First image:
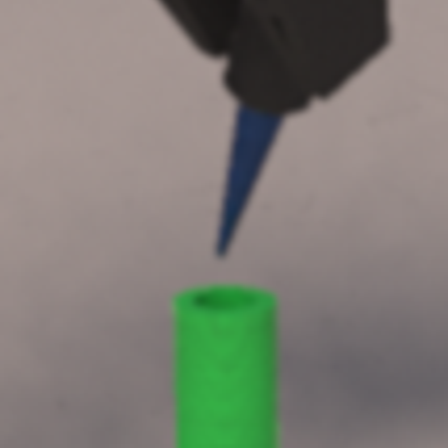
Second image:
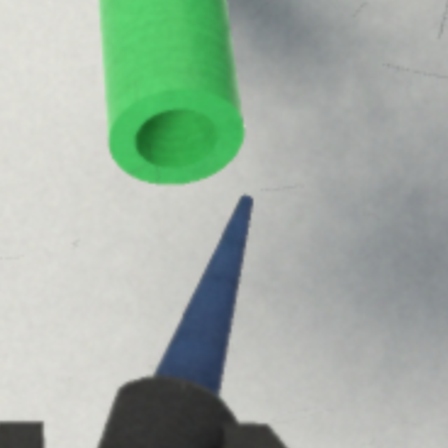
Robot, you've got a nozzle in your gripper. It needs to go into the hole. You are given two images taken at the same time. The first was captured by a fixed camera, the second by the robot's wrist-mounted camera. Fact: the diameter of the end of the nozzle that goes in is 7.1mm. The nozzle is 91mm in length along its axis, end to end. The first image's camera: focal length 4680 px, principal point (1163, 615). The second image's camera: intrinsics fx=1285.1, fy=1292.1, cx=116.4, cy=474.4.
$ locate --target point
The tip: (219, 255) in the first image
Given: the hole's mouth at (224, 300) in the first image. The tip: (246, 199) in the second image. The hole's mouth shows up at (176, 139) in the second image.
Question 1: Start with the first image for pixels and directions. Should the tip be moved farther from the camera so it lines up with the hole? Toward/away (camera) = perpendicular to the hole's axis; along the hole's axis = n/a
no
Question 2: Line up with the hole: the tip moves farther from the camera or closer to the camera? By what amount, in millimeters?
closer, 9.1 mm
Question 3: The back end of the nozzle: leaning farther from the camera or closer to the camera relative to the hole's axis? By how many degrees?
closer, 15 degrees
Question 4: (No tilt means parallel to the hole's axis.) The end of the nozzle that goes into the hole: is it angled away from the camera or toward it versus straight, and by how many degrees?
Away from the camera, 15°
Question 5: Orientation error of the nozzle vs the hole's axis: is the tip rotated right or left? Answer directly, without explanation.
left
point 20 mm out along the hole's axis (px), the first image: (221, 154)
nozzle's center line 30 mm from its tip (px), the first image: (273, 65)
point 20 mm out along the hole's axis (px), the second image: (193, 303)
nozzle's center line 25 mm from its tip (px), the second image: (180, 403)
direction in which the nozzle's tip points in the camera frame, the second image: [0.29, -0.86, 0.43]
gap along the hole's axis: 3.4 mm
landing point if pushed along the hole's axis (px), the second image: (243, 173)
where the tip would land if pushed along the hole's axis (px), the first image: (220, 279)
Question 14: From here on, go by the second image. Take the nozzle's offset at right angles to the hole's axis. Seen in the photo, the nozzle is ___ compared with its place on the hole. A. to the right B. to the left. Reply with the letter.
A
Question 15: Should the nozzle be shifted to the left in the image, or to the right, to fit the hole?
It should be shifted to the left.
